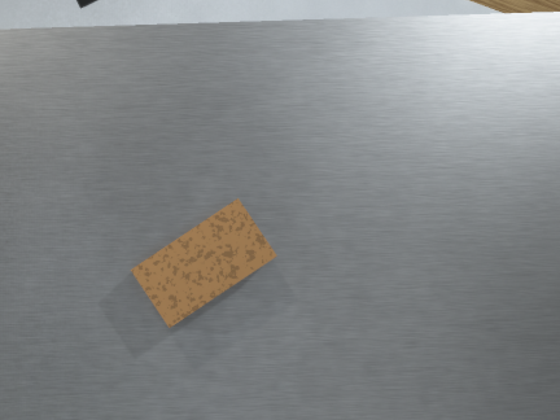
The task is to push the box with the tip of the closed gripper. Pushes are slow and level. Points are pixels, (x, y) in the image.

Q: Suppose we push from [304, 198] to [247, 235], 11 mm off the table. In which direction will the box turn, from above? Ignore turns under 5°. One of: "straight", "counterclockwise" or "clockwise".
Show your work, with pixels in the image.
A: In the image, it goes mostly left.
The center of mass is at [202, 263].
The push's line passes through the center of mass.
Pushing left, through the center of mass, slides it with almost no turn.
Answer: straight
